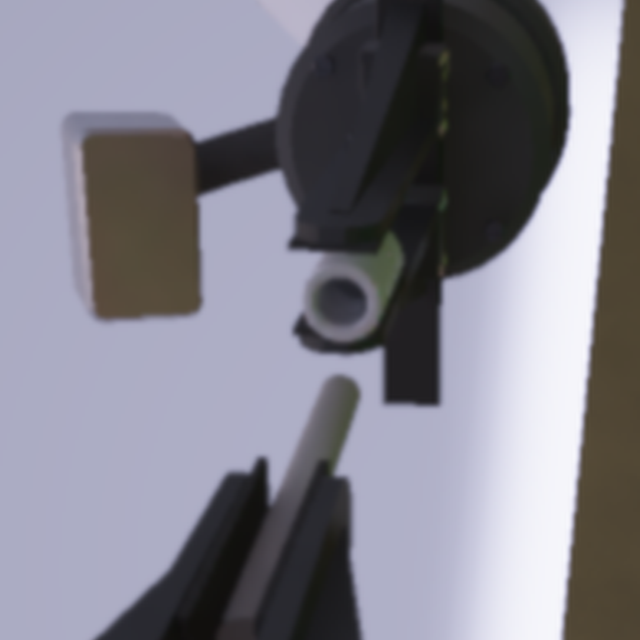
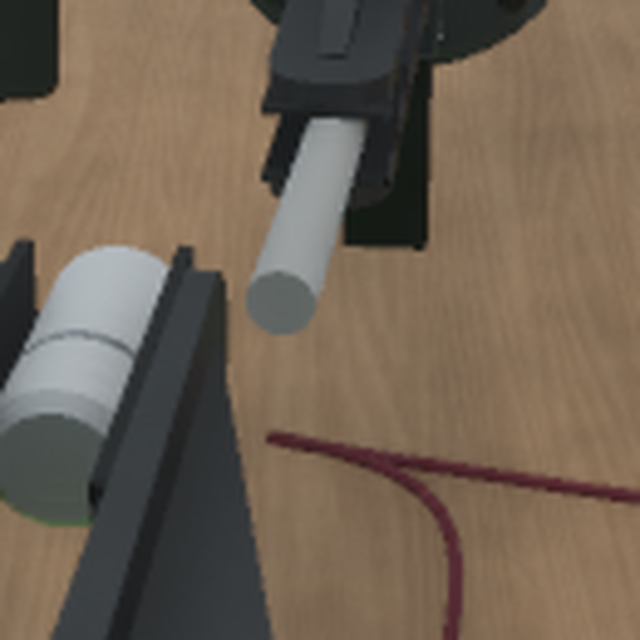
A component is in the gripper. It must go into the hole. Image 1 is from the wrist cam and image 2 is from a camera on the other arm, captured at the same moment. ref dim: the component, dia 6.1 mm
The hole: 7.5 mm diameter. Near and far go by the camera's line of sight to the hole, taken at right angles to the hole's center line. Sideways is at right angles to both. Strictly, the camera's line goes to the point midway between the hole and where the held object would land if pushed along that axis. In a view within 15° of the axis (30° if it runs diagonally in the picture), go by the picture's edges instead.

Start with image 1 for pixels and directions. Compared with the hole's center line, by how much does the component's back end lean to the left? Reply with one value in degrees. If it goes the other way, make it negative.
-1

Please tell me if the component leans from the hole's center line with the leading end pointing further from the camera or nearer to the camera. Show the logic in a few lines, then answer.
If it were straight, the component would be seen about 22° from end-on
It's seen about 24° from end-on
Its back end leans 24 - 22 = 2° further from the camera, so its leading end points nearer to the camera
Final answer: Nearer

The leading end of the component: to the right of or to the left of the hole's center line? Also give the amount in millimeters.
5.4 mm right

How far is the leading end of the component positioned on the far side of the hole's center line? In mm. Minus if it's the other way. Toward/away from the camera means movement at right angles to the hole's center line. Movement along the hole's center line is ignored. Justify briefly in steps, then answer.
Leading end at (340, 393), hole at (341, 303)
Gap along the axis ≈ 1.3 mm
Pushed straight in, it lands at (342, 390)
Its miss has a component of 77.5 px further from the camera
Scale that way ≈ 6.34 px/mm
Offset = 77.5 / 6.34 = 12.2 mm
Final answer: +12.2
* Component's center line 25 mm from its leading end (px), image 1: (313, 464)
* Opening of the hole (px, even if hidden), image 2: (122, 307)
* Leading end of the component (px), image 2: (280, 303)
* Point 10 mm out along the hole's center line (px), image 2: (141, 259)
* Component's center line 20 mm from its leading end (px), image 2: (309, 214)
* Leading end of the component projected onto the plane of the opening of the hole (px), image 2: (278, 310)

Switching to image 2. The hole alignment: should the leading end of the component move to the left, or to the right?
Left

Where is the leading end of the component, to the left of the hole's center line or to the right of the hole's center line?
Right
